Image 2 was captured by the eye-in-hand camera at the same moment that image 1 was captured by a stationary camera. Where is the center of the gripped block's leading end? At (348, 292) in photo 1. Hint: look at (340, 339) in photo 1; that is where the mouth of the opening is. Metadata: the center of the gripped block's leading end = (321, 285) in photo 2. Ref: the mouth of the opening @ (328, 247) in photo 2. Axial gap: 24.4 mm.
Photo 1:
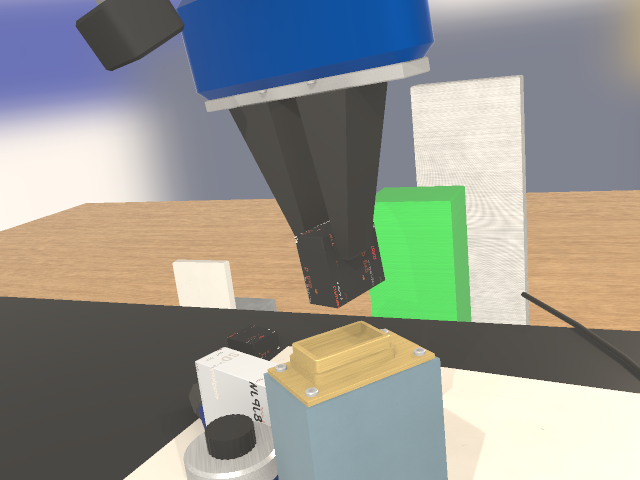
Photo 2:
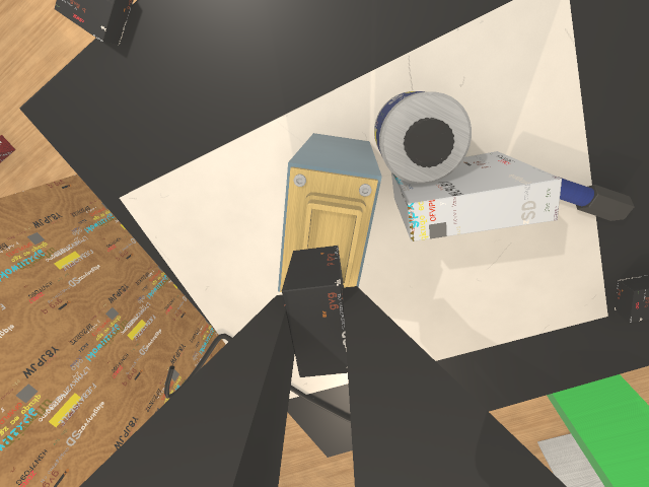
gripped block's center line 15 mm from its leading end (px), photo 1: (342, 264)
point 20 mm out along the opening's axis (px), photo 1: (336, 303)
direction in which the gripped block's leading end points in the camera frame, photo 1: [0.21, 0.94, 0.26]
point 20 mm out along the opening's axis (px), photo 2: (326, 267)
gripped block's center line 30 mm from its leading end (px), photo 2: (319, 323)
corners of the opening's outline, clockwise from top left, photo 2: (311, 208), (357, 215), (344, 283), (303, 277)
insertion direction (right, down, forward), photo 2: [0.07, -0.43, 0.90]
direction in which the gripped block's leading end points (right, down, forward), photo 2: [0.02, -0.35, 0.94]
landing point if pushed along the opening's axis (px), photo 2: (325, 259)
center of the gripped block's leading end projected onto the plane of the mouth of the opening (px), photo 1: (352, 335)

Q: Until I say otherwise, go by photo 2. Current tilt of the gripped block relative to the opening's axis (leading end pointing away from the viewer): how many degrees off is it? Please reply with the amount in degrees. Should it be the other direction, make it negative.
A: +5

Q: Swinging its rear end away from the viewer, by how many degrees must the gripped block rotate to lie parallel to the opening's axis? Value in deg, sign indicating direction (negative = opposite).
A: +5

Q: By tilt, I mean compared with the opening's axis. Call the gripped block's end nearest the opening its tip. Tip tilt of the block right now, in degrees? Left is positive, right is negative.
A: +3°

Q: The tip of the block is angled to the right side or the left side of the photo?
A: It is angled to the left side.

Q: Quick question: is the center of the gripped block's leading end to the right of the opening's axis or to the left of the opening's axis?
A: left

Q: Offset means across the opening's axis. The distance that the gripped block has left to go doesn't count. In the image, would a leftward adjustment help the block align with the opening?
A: No

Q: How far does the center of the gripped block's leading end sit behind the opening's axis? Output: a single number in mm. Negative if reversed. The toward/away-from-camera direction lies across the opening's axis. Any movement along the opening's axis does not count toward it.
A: +7

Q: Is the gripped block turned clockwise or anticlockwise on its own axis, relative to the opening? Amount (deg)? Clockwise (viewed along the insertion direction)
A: anticlockwise, 16°

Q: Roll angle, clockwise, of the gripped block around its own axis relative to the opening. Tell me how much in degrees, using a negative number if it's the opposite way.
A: -16

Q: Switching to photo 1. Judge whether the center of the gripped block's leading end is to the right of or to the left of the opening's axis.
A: right
